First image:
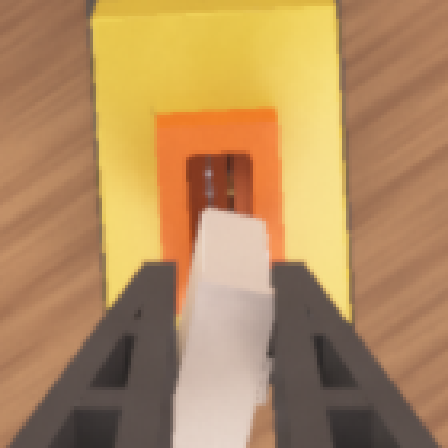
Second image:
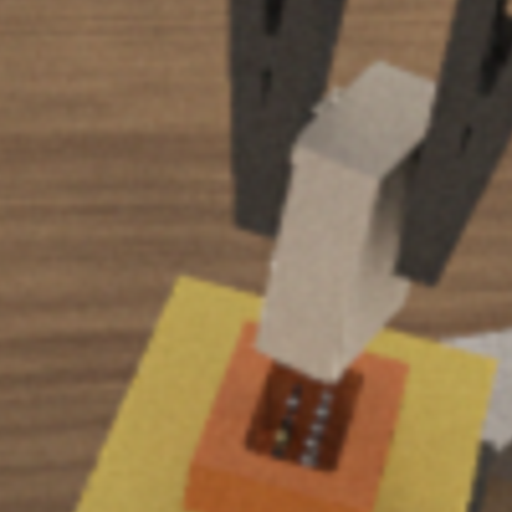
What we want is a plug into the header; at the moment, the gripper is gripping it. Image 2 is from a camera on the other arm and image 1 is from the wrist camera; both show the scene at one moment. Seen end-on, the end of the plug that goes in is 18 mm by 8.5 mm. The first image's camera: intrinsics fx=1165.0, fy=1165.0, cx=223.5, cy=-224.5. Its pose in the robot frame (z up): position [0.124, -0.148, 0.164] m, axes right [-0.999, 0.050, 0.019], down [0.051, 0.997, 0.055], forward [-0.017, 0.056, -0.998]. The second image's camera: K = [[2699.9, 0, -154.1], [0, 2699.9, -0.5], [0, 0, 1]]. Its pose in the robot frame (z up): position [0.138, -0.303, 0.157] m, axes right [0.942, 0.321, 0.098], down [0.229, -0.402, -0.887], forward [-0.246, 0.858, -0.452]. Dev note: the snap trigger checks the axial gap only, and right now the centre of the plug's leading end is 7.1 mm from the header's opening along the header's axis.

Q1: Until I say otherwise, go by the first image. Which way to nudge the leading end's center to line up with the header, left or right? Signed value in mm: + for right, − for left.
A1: 0.4

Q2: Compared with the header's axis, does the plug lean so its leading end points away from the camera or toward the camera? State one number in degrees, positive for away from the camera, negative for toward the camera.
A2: 3.2

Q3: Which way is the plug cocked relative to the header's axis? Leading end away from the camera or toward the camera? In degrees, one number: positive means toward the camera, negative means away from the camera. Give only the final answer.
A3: -3.2

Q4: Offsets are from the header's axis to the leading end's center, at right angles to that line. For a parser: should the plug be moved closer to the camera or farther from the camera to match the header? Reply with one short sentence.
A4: It should be moved closer to the camera.

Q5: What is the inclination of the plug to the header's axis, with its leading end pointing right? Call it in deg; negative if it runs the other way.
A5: 1.0

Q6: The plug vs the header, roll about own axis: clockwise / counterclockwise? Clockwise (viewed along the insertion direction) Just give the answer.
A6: clockwise

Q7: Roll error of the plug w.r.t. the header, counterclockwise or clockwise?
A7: clockwise

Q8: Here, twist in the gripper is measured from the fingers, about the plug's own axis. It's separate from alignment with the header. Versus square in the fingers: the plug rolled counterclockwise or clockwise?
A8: clockwise
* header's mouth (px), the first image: (221, 219)
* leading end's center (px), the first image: (221, 279)
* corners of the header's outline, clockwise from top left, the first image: (184, 154), (251, 151), (258, 282), (191, 286)
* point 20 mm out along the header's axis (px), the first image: (224, 290)
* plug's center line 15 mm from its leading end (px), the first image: (220, 333)
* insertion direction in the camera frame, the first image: [-0.02, -0.05, 1.00]
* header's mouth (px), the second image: (304, 410)
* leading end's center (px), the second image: (330, 325)
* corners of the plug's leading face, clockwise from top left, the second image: (330, 267), (407, 300), (330, 386), (251, 350)
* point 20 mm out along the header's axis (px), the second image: (341, 237)
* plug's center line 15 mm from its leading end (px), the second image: (359, 199)
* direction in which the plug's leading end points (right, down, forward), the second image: [-0.10, 0.86, 0.50]
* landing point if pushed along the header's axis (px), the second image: (317, 384)
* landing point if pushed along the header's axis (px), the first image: (220, 254)
